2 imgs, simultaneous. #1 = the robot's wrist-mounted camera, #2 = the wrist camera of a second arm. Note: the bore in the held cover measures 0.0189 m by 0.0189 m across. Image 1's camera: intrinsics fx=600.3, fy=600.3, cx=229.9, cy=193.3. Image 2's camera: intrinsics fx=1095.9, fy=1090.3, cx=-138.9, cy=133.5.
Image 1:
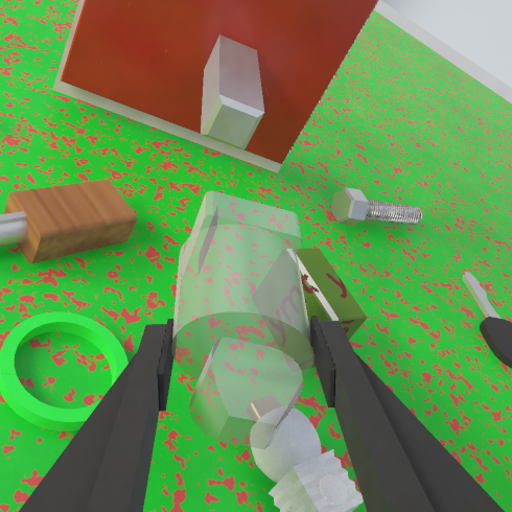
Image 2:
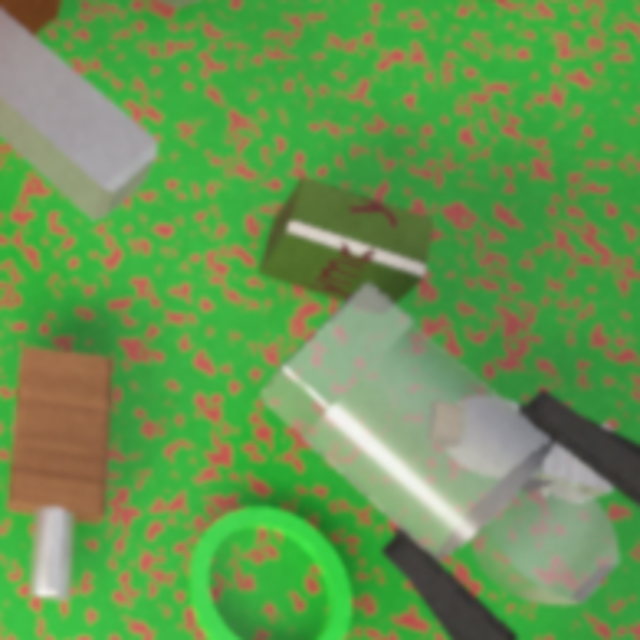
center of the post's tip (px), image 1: (232, 126)
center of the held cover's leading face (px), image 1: (238, 237)
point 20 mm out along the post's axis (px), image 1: (233, 156)
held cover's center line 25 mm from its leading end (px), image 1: (240, 295)
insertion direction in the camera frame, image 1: [-0.01, -0.58, 0.81]
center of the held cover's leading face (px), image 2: (311, 340)
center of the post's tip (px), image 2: (130, 186)
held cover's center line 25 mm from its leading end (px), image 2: (409, 425)
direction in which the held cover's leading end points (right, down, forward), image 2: [-0.64, -0.63, 0.43]
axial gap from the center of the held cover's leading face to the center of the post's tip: 50 mm
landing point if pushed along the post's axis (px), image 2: (138, 189)
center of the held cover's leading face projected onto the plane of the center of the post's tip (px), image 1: (235, 149)

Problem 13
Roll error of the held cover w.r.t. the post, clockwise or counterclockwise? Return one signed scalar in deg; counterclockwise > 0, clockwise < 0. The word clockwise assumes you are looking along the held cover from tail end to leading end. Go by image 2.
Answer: +5.9

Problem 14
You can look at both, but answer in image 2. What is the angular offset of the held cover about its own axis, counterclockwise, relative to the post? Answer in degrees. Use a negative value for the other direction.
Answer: +5.9

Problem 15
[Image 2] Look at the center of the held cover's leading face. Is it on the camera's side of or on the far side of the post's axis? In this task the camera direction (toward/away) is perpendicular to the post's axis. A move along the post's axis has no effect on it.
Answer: far side

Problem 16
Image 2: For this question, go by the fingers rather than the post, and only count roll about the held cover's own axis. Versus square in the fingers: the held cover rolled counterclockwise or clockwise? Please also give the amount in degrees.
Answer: 18.4 degrees clockwise

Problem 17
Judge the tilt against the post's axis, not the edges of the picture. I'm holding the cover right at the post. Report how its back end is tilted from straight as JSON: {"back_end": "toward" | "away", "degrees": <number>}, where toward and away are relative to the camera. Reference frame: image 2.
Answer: {"back_end": "toward", "degrees": 2.4}

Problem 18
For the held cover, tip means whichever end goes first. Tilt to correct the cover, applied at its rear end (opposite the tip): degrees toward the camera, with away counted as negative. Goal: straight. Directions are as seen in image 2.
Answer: -2.4°

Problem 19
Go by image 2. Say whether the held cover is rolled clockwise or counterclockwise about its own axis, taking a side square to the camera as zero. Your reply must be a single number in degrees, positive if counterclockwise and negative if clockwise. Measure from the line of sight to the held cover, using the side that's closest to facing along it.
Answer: -19.9

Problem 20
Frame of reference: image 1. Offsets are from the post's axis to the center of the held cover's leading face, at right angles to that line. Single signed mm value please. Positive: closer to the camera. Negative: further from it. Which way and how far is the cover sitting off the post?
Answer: -10

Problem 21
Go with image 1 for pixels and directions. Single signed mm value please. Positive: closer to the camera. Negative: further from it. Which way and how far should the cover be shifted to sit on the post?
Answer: 10

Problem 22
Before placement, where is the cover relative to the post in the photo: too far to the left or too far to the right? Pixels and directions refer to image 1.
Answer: It's too far to the right.
